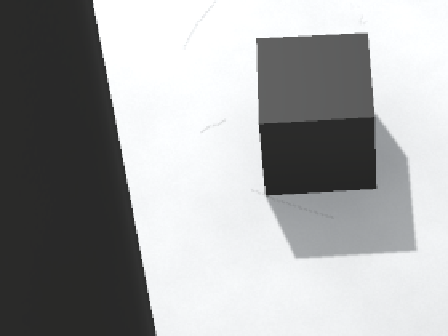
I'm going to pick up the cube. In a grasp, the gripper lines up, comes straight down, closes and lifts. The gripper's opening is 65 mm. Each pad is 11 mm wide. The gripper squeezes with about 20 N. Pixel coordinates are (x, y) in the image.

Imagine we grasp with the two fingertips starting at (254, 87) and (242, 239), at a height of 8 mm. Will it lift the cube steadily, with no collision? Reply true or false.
false
